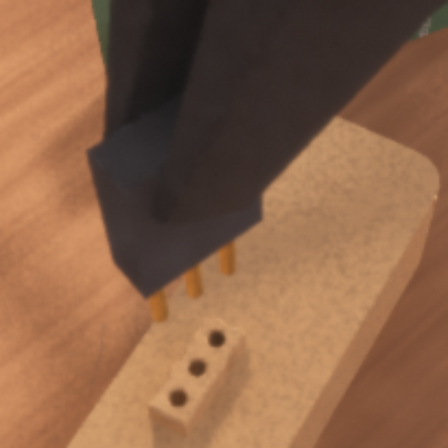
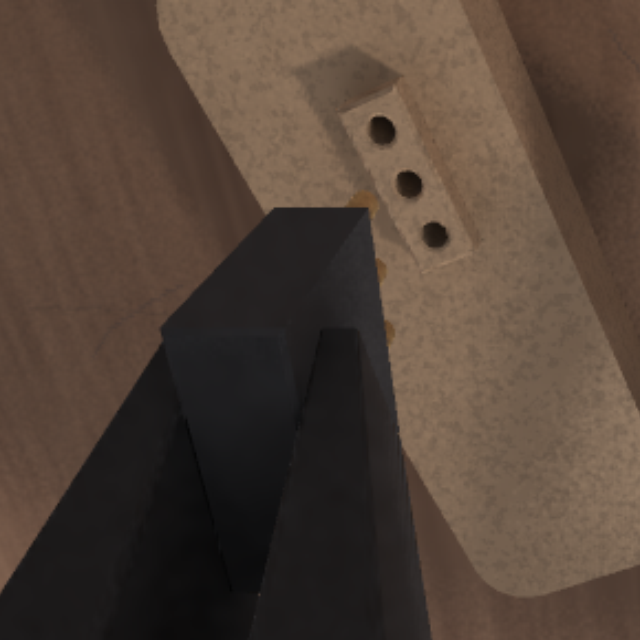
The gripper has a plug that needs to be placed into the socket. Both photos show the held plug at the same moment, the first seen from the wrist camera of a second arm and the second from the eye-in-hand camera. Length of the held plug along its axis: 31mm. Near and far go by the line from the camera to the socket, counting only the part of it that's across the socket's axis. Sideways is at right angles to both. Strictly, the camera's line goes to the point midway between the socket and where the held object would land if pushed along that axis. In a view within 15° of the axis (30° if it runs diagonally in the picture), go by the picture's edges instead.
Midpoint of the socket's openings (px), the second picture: [407, 185]
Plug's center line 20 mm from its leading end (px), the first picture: [183, 193]
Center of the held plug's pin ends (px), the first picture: [194, 291]
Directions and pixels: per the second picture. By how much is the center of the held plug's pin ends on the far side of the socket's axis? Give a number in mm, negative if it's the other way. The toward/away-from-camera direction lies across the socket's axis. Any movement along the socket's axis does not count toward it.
0.7
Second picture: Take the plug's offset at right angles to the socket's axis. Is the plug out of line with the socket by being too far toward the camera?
No
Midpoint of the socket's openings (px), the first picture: [197, 367]
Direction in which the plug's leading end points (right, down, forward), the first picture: [0.00, 0.45, 0.89]
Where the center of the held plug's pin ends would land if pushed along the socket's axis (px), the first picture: [202, 359]
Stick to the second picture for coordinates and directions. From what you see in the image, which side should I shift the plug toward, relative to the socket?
The left
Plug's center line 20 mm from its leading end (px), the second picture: [307, 383]
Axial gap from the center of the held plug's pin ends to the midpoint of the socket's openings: 18.3 mm
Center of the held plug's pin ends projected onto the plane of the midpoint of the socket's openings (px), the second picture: [415, 199]
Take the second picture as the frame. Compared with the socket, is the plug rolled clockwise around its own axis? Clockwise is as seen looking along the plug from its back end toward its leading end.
Yes
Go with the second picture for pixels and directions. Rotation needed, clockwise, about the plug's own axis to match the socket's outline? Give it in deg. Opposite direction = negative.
-22
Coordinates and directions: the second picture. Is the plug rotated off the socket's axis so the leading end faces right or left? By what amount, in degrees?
0°
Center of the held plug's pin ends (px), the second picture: [374, 269]
